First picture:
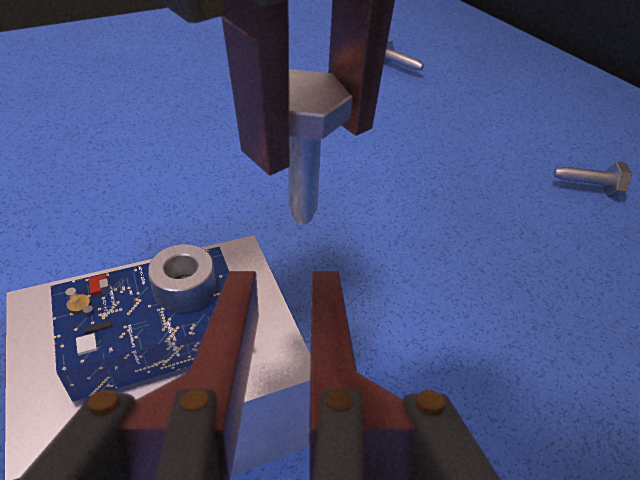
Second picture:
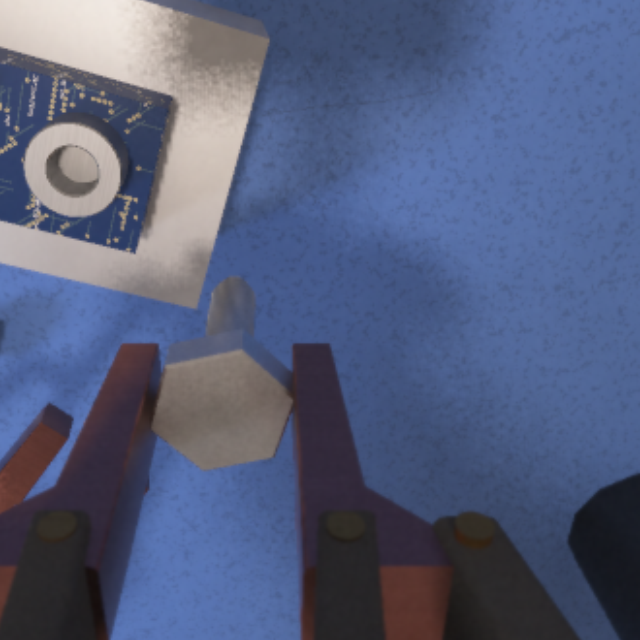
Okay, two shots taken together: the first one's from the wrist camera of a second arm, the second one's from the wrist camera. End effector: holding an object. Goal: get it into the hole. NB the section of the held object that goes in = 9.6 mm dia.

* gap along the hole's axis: 19 mm
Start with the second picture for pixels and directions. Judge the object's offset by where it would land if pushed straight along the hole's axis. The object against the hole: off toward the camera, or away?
away
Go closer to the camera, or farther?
Closer.
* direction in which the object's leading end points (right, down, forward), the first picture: [-0.03, 0.68, 0.74]
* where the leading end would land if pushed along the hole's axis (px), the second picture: [234, 255]
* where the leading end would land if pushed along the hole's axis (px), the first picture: [300, 258]
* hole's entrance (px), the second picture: [72, 171]
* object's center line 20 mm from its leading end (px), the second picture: [229, 332]
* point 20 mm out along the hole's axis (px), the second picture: [53, 197]
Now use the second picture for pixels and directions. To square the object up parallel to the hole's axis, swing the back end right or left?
right
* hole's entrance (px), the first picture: [180, 266]
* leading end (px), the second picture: [234, 288]
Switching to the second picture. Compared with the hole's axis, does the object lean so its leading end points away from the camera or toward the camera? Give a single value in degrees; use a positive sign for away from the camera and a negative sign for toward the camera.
-2
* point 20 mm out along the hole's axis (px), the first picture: [173, 223]
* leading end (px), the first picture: [302, 218]
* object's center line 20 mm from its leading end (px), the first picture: [303, 171]
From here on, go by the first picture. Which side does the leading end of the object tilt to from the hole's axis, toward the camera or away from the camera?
away
